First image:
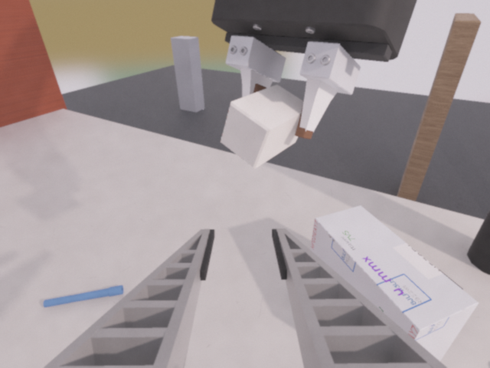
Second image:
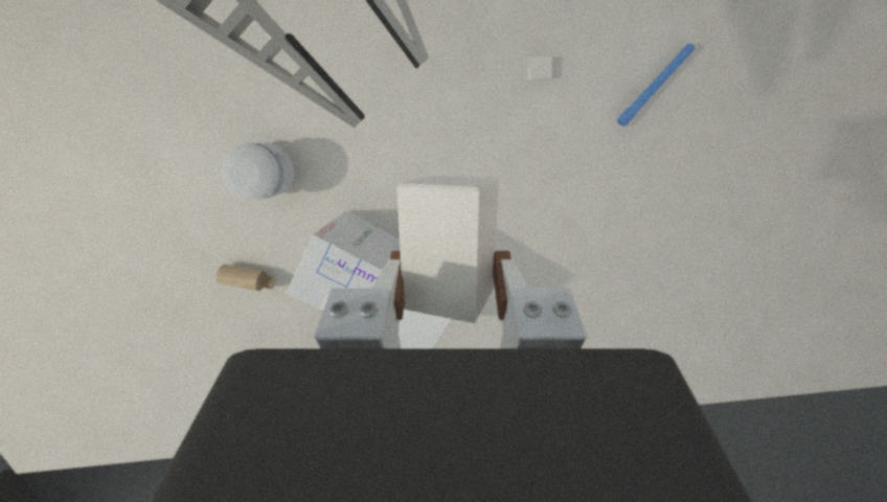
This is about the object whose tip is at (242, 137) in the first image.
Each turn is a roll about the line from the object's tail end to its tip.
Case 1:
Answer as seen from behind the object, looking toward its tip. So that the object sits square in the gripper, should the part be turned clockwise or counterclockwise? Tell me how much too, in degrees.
Clockwise, 20.3°
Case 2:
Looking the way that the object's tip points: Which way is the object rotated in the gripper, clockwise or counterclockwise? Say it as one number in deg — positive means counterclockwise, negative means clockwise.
20.3
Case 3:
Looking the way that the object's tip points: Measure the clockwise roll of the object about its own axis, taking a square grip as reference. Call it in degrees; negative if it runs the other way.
-20.3
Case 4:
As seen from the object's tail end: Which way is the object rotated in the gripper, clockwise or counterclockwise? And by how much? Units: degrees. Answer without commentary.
Counterclockwise, 20.3°
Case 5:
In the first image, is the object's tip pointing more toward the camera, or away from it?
Toward
